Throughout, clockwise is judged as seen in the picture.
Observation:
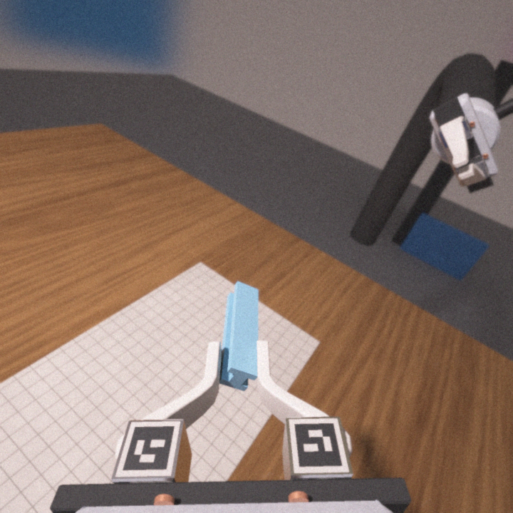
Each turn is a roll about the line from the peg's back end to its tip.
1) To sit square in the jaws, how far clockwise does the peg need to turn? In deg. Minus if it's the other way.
-29
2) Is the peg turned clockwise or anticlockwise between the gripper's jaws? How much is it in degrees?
Clockwise, 29 degrees
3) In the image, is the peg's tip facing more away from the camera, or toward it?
Away
